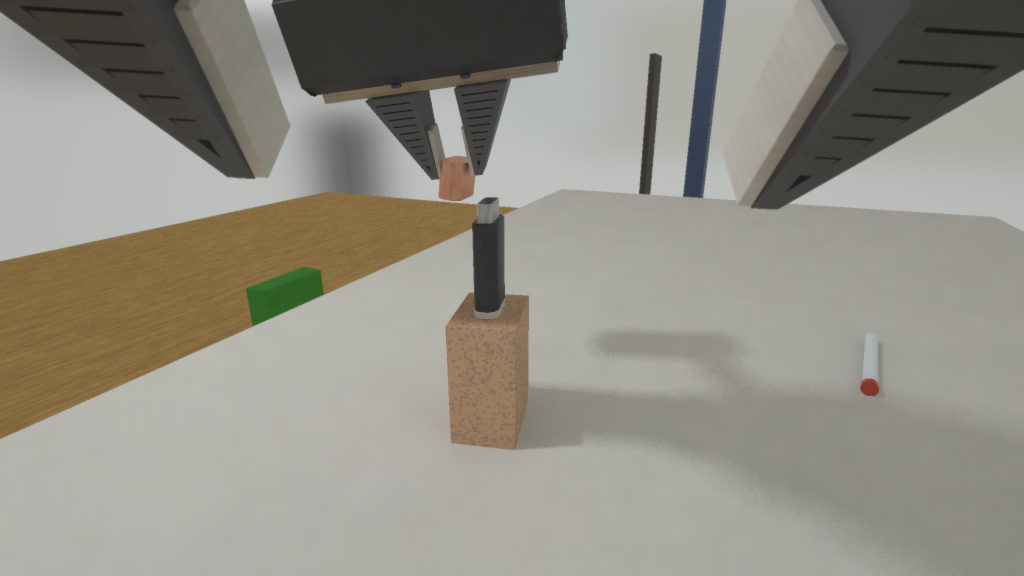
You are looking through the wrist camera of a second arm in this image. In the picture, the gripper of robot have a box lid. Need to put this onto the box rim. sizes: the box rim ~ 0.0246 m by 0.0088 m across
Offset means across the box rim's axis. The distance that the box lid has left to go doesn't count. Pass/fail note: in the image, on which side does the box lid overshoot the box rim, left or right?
Left
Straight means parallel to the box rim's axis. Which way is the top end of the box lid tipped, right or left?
It's tipped right.
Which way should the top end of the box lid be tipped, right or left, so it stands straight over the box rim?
It should be tipped left.
